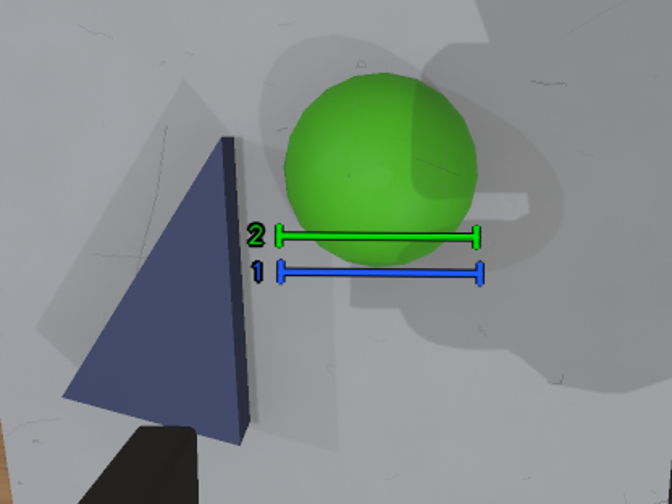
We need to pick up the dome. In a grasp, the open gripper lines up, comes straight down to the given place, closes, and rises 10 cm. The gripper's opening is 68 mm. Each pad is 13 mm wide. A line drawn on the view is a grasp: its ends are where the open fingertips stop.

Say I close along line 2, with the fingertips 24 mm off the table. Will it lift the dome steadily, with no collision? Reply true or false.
false
